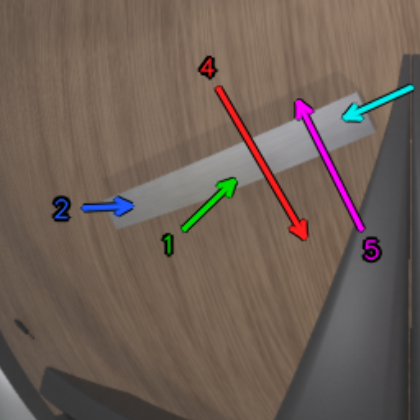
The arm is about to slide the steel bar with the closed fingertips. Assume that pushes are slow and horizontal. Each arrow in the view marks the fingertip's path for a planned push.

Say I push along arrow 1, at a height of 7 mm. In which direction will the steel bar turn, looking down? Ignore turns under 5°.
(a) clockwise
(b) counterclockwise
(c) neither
c
